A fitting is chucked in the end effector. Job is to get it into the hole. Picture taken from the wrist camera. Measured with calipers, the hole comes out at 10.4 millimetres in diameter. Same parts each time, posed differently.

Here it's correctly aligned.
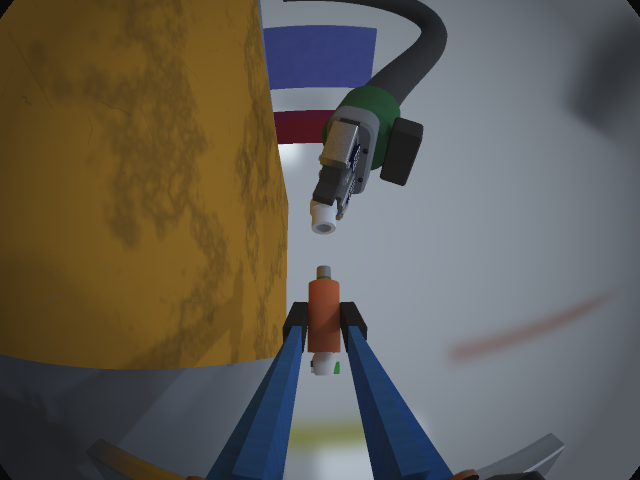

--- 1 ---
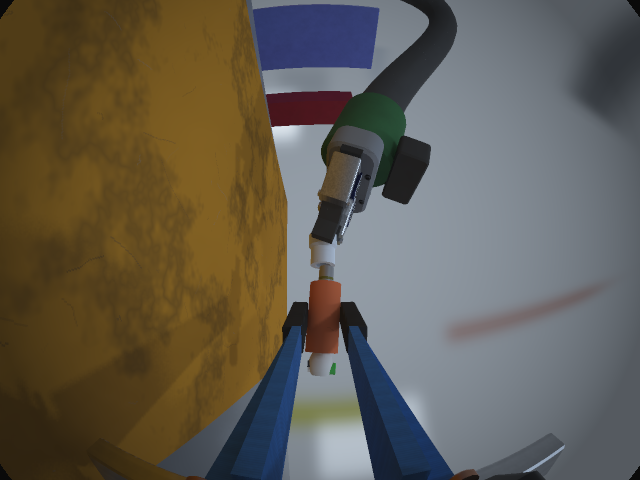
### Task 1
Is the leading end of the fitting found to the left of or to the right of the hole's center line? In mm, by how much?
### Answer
Right, 3 mm
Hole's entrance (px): [322, 265]
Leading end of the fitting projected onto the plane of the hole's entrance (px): [326, 258]
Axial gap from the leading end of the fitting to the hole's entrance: 6 mm

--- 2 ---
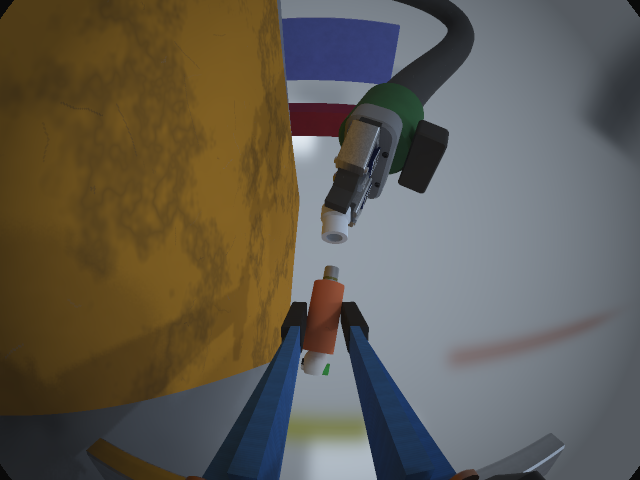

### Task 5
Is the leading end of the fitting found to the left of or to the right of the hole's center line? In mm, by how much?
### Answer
0 mm
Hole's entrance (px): [334, 237]
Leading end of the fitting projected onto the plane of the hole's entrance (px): [333, 242]
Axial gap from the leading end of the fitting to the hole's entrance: 18 mm

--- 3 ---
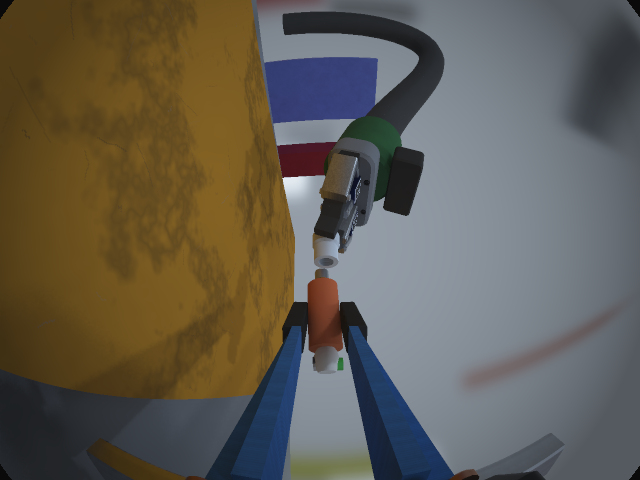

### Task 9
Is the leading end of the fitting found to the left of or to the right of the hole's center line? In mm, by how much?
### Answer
Left, 3 mm
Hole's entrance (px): [326, 262]
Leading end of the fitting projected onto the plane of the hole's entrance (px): [321, 260]
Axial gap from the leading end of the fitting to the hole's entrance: 9 mm

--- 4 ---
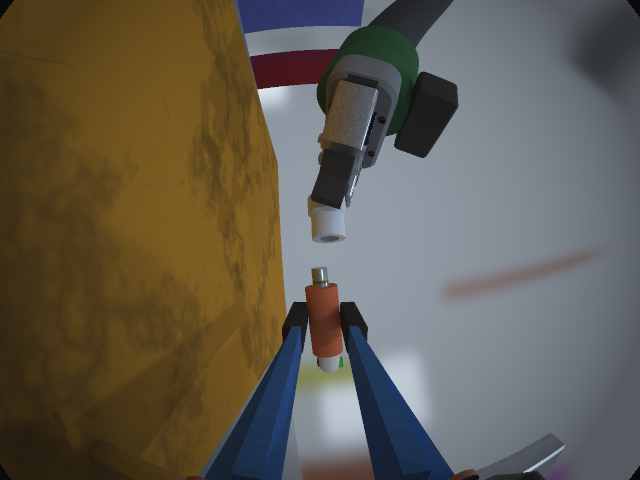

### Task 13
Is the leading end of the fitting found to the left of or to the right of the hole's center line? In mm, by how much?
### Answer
Left, 6 mm
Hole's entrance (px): [328, 239]
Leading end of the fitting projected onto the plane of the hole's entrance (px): [318, 249]
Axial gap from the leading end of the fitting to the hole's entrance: 11 mm

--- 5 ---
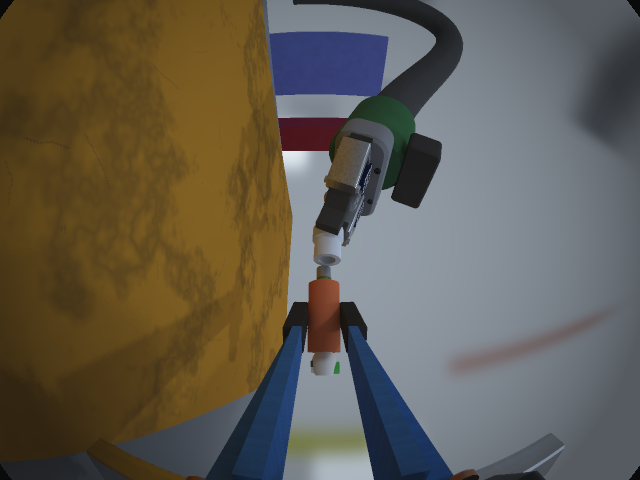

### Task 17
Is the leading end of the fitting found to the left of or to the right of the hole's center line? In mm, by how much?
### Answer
Left, 2 mm
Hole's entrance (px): [327, 260]
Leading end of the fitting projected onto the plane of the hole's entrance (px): [324, 265]
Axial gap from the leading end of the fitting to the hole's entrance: 2 mm

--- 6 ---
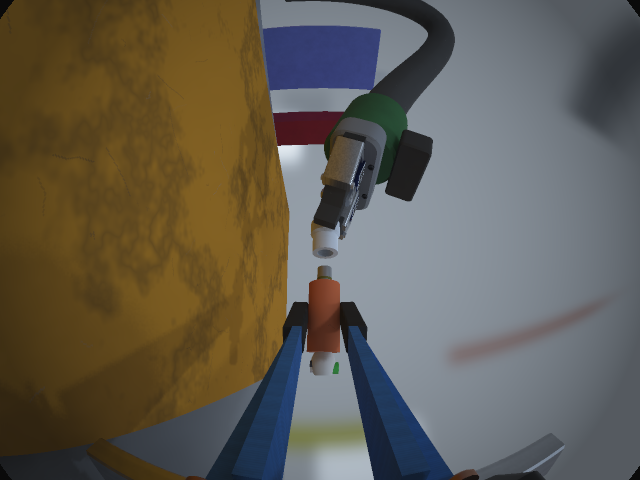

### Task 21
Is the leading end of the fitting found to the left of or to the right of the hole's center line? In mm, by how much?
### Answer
0 mm
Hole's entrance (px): [325, 253]
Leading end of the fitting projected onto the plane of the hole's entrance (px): [324, 253]
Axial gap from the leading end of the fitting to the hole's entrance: 10 mm

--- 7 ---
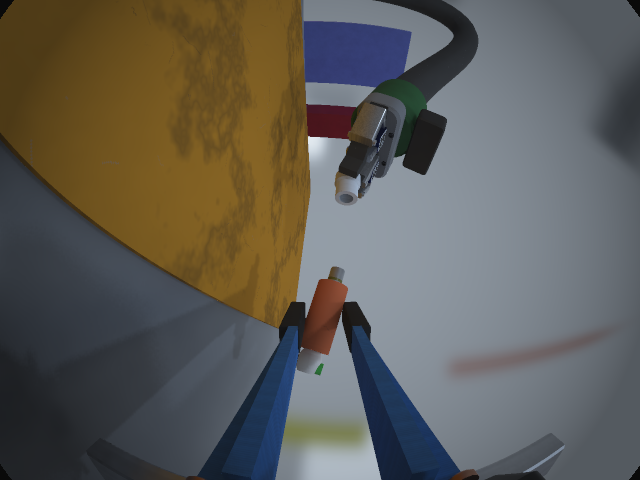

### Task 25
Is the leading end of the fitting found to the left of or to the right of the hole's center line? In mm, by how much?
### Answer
Left, 1 mm
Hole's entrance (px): [346, 198]
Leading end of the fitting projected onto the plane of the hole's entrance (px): [345, 200]
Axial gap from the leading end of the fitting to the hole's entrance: 55 mm
